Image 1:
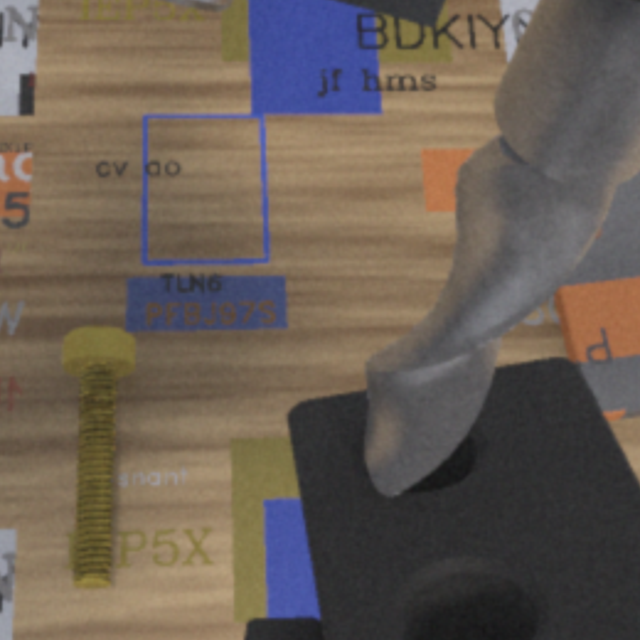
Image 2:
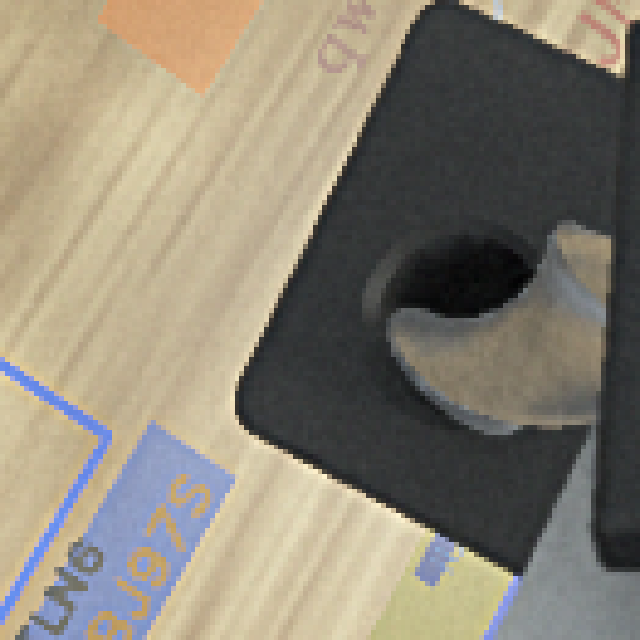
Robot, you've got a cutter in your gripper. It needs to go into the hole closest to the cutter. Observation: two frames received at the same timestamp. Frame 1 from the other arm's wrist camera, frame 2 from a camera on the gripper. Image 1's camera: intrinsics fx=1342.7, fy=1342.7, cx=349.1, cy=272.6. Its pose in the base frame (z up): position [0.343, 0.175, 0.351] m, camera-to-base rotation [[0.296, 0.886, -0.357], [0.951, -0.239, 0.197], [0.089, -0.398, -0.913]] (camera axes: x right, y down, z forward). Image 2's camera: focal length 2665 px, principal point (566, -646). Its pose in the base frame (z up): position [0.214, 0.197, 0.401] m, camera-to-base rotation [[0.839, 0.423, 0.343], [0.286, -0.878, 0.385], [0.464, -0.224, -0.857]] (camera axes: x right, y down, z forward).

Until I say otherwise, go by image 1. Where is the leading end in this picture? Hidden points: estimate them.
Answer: (389, 443)
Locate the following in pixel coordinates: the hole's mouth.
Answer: (418, 448)
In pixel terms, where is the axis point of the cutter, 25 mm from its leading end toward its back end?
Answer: (456, 326)
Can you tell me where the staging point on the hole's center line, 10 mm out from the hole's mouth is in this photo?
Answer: (410, 376)
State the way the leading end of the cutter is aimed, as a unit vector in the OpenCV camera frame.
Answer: [-0.23, 0.55, 0.80]
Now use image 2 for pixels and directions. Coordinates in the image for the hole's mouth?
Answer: (458, 321)
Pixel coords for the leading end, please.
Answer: (455, 370)
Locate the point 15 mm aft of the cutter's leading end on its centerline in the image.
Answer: (531, 341)
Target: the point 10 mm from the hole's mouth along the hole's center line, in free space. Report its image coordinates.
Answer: (433, 305)
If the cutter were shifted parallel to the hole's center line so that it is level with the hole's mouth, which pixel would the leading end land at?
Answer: (462, 374)
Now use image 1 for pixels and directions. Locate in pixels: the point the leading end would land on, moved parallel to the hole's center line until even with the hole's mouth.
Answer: (392, 464)
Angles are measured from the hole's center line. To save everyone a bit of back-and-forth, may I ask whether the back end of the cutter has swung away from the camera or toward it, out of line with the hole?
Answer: Toward
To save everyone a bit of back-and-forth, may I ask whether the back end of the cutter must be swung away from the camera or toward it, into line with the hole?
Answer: Away
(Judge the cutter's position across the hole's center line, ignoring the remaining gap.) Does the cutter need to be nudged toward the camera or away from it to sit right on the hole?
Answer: Away from it
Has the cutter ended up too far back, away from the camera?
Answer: No
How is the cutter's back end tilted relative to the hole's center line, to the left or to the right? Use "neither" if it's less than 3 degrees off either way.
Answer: right
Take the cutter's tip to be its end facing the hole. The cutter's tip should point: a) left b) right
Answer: b
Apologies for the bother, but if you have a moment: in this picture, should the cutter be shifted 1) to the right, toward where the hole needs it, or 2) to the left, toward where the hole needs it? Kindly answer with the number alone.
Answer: 1
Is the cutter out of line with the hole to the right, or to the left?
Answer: left
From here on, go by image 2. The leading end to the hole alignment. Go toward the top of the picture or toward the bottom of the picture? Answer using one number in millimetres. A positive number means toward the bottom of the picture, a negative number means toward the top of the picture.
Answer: -3.9
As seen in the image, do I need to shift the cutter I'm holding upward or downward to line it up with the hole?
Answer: upward
